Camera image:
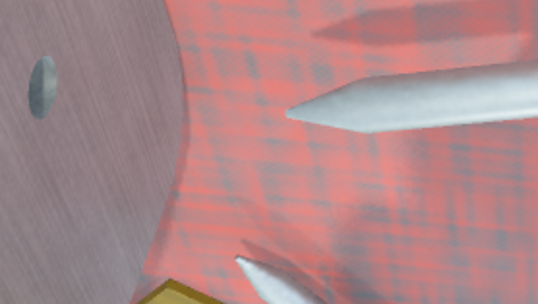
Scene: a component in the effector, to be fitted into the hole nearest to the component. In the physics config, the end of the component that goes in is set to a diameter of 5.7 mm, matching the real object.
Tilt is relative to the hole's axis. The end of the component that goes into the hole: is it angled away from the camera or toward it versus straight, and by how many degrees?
Away from the camera, 10.8°

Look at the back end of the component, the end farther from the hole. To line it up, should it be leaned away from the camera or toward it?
Away

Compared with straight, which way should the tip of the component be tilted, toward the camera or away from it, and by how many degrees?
Toward the camera, 10.8°

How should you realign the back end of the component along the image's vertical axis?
Tilt it down

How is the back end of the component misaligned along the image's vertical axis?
Tilted up
